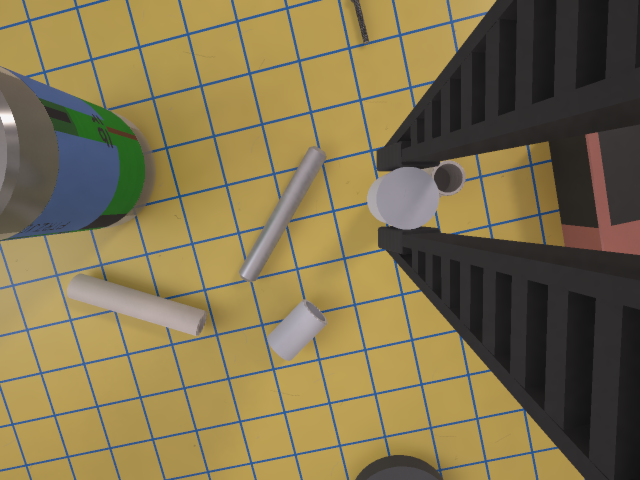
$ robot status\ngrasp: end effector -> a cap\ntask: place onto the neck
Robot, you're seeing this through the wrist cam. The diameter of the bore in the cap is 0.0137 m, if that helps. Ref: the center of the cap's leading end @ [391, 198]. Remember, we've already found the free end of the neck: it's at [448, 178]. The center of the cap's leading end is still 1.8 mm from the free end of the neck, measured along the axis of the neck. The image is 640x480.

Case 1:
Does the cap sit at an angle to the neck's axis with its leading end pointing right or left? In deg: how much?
0°
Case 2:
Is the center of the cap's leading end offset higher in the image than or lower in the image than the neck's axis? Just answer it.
lower
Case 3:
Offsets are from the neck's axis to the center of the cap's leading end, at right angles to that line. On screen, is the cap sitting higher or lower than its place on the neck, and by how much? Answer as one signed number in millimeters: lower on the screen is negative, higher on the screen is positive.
-7.3 mm
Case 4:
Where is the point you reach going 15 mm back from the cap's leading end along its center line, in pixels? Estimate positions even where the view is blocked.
[399, 198]
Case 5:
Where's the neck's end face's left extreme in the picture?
[430, 178]
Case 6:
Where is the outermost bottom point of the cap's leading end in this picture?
[391, 223]
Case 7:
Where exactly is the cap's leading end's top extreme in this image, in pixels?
[392, 173]
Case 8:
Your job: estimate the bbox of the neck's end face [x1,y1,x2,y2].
[430, 160, 465, 195]
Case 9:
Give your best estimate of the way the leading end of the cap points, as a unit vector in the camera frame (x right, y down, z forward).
[0.03, -0.10, 0.99]
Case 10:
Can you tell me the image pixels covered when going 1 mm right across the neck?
2.8
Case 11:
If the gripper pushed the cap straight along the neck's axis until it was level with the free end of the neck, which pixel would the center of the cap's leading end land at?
[391, 199]
